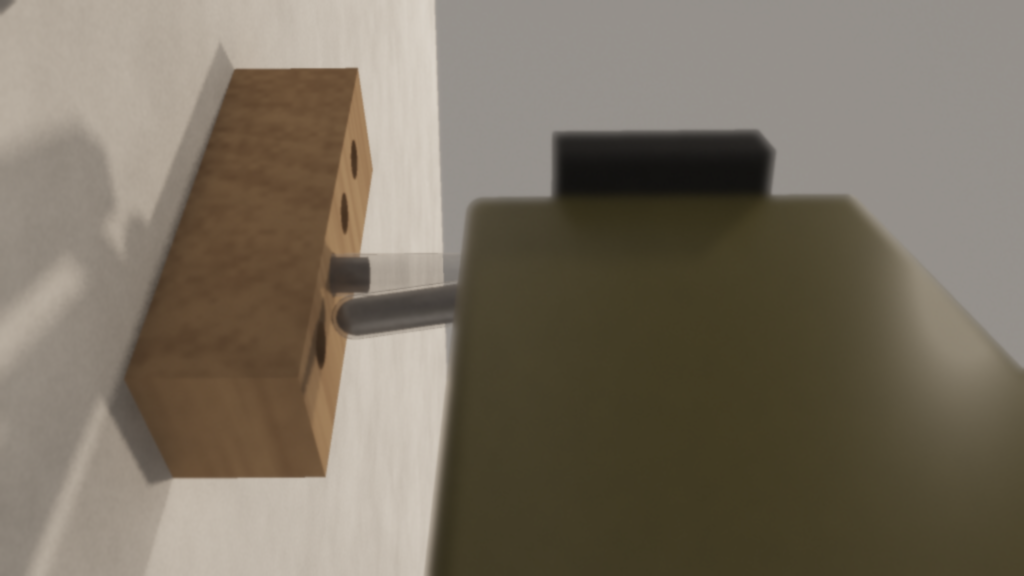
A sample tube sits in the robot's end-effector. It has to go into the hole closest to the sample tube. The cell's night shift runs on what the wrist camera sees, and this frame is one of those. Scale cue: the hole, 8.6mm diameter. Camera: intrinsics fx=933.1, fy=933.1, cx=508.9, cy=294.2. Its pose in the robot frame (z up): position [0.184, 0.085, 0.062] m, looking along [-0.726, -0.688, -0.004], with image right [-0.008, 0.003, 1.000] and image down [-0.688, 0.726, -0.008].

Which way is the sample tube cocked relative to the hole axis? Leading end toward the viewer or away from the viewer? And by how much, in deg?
2° toward

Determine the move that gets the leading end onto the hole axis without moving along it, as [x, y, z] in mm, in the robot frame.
[-1.7, 4.3, 0.0]

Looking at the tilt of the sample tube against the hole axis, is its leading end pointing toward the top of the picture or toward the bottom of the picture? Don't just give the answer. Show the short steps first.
Leading end at (332, 320)
20 mm back along its center line: (443, 304)
If it were straight, that would be at (444, 319)
The difference has a component of 14.7 px toward the top of the picture
At about 5.59 px/mm, that's 14.7 / 5.59 = 2.6 mm
Its back end leans asin(2.6 / 20) = 7° that way, so its leading end points toward the bottom of the picture
Answer: Down

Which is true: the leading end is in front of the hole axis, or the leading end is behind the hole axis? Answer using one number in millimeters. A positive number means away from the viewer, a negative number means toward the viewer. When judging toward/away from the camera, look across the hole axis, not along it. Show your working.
Leading end at (332, 320), hole at (321, 345)
Gap along the axis ≈ 1.7 mm
Pushed straight in, it lands at (323, 320)
Its miss has a component of 1.8 px away from the viewer
Scale that way ≈ 1.15 px/mm
Offset = 1.8 / 1.15 = 1.6 mm
Answer: 1.6

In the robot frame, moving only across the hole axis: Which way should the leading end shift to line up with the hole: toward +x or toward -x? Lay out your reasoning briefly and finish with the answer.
Move toward the bottom of the picture ≈ 4.4 mm, along [-0.66, 0.75, 0.00]
Move away from the viewer ≈ -1.5 mm, along [-0.75, -0.66, 0.00]
x: 4.4 × -0.66 + -1.5 × -0.75 = -1.8 mm
Answer: -x

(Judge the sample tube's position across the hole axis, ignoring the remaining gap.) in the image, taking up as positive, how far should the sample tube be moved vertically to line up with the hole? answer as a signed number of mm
-4.4 mm

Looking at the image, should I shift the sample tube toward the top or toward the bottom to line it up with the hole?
Shift it toward the bottom of the image.

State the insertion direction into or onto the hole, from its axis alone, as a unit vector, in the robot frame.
[0.00, 0.00, -1.00]

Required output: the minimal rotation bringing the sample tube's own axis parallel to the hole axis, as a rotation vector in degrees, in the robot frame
[-7, -4, 0]

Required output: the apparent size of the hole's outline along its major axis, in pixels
49

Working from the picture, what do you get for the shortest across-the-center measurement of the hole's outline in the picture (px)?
10

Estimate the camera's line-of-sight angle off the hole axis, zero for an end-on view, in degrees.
78

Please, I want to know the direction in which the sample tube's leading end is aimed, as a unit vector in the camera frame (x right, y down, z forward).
[-0.99, 0.14, -0.03]

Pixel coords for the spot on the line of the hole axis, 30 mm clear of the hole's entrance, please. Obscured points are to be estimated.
(490, 343)

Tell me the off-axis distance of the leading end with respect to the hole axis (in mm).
4.7
